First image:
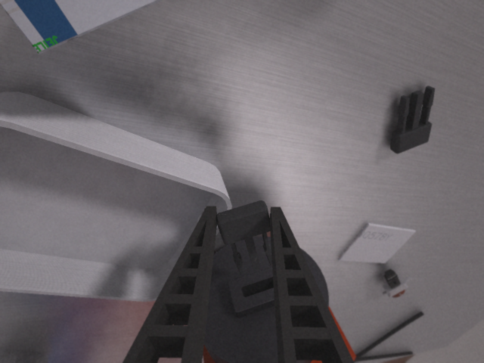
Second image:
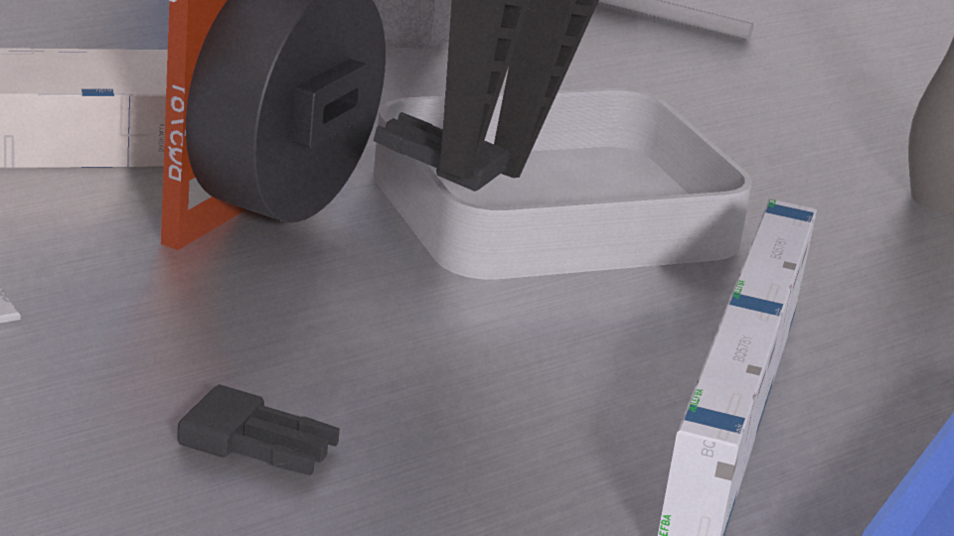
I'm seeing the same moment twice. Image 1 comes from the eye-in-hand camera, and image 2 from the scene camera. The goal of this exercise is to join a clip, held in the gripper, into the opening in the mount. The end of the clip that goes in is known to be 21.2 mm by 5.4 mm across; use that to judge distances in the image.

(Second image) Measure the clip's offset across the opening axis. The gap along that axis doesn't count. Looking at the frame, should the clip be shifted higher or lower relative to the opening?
Higher

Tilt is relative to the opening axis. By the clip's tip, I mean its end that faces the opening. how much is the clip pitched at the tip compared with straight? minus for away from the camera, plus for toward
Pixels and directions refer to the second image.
+6°

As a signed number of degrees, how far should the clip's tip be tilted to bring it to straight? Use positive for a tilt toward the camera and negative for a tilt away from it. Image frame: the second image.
-6°

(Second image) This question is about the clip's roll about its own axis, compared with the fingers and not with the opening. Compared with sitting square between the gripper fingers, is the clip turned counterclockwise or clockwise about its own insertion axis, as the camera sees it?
Counterclockwise

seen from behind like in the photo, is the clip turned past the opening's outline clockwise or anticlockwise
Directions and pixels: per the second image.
clockwise

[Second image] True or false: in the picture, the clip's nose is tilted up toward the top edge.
True

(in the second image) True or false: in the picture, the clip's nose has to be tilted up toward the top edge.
False

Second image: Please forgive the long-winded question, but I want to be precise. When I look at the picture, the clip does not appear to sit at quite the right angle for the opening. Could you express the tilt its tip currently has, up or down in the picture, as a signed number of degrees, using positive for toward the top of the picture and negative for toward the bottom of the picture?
+5°

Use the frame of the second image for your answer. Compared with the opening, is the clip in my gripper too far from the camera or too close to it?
It's too far from the camera.

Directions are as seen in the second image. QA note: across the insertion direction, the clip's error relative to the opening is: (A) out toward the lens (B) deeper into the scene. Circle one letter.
B

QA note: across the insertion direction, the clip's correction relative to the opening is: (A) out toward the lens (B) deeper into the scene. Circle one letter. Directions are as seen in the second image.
A
